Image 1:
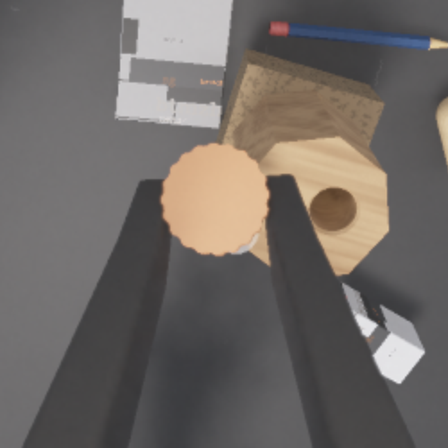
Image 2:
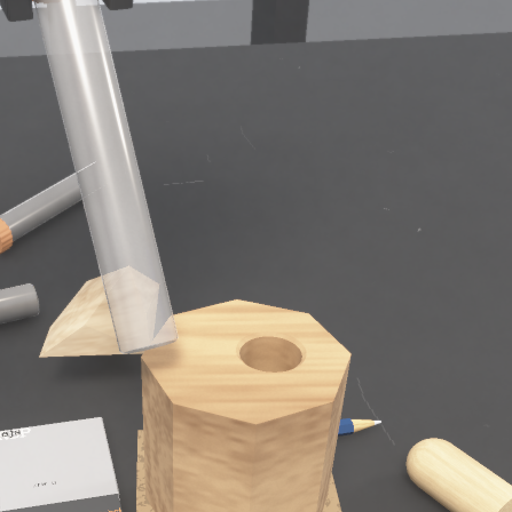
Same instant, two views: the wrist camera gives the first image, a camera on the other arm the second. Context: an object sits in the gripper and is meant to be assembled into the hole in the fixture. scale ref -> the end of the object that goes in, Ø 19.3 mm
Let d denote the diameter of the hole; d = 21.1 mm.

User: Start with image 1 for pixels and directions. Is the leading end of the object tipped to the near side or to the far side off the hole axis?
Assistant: far side

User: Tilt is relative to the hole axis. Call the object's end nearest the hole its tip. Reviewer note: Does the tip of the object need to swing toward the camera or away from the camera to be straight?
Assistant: The tip needs to swing 33.4° toward the camera.
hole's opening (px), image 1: [333, 210]
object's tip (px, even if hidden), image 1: [236, 228]
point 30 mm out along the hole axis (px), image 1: [348, 249]
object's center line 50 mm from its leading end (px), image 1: [230, 220]
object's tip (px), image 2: [149, 347]
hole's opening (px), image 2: [271, 351]
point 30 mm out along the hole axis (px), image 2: [277, 274]
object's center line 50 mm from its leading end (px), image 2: [112, 192]
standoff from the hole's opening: 12.2 mm
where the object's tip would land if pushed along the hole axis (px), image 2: [150, 377]
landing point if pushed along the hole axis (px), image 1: [235, 214]

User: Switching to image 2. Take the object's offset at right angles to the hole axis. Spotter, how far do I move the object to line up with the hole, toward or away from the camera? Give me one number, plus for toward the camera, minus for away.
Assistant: -16.8 mm

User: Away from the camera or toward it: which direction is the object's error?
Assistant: Toward the camera.
